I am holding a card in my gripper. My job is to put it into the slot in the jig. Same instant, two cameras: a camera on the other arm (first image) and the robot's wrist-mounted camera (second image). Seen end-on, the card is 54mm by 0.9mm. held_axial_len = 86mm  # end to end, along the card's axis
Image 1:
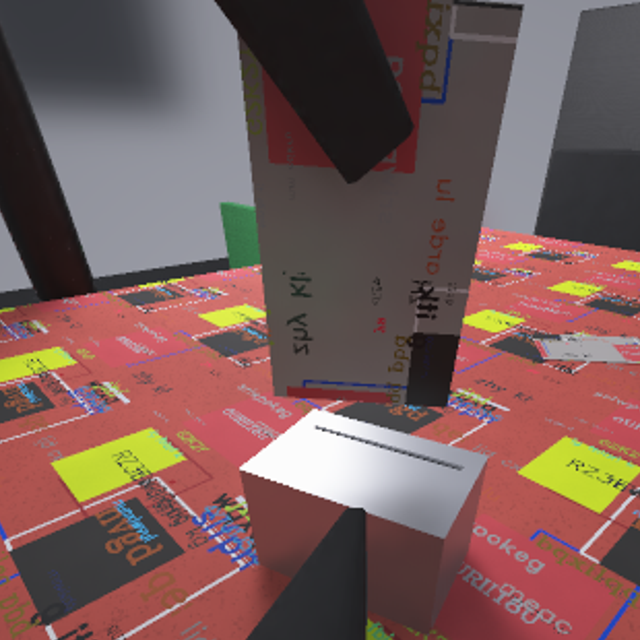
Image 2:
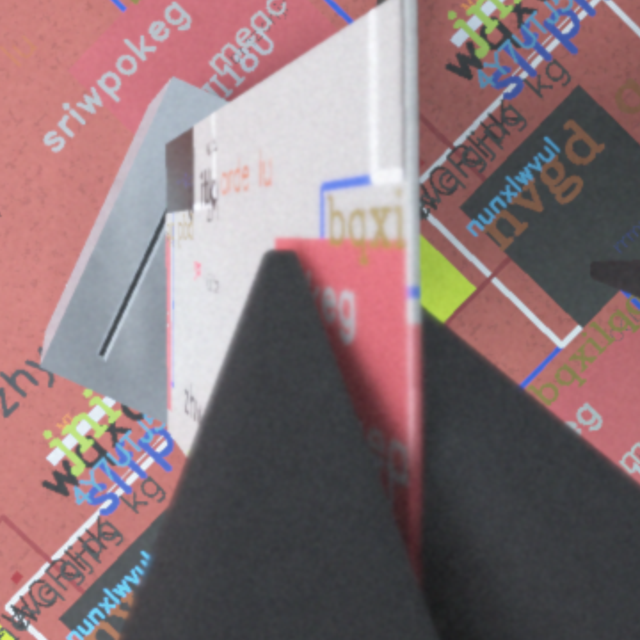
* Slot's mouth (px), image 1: (384, 446)
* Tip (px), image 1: (360, 401)
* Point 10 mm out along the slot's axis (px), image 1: (385, 420)
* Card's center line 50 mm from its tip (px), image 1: (368, 217)
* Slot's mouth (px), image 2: (154, 240)
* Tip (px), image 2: (168, 287)
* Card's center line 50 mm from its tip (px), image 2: (252, 318)
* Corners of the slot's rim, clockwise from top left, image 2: (203, 126), (209, 129), (105, 353), (100, 350)
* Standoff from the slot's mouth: 16.7 mm
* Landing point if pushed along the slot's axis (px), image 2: (157, 277)
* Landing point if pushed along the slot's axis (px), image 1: (360, 446)
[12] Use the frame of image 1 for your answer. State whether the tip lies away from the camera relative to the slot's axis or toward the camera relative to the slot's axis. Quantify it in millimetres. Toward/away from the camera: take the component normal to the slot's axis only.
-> Toward, 0.5 mm
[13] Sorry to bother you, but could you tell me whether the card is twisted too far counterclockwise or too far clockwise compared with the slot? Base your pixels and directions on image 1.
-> Counterclockwise
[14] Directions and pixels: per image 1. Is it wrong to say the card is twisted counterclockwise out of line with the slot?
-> No
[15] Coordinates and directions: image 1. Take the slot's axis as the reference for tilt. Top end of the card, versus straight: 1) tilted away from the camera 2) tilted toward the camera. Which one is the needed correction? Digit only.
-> 1
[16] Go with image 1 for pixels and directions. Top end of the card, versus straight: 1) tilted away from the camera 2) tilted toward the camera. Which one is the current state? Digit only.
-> 2
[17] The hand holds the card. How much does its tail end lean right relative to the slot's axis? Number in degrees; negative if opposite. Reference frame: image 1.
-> 2
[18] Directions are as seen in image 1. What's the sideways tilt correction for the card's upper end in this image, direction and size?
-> Left, 2°
